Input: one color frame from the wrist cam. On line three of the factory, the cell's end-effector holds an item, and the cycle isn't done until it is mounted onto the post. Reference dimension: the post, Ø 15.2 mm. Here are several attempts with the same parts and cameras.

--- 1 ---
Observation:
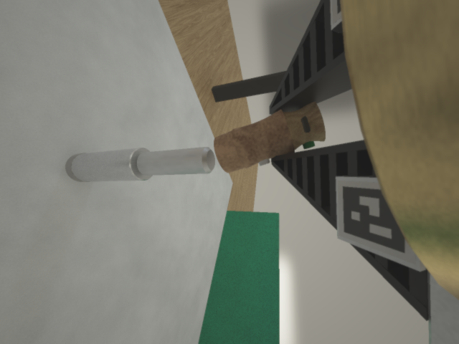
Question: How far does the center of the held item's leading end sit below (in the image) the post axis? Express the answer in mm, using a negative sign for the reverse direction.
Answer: -2.3
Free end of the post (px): (211, 160)

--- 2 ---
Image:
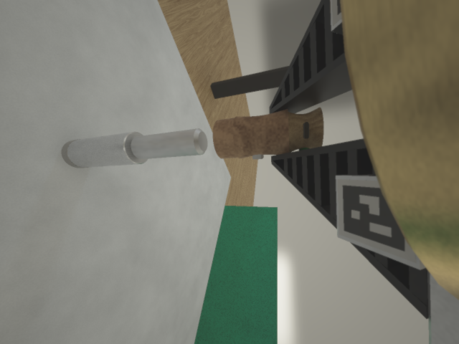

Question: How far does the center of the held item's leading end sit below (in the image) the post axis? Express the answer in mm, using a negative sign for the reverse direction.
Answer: 0.0

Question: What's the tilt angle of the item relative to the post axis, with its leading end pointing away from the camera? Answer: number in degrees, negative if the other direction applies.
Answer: 0
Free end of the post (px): (203, 141)

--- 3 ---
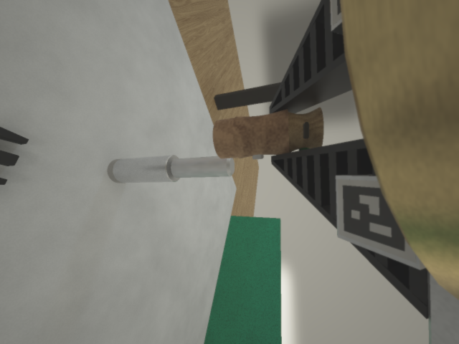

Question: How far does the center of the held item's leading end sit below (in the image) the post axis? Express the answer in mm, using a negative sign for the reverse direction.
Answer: -16.6

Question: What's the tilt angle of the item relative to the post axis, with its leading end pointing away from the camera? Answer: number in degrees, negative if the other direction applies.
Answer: 0
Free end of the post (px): (232, 165)
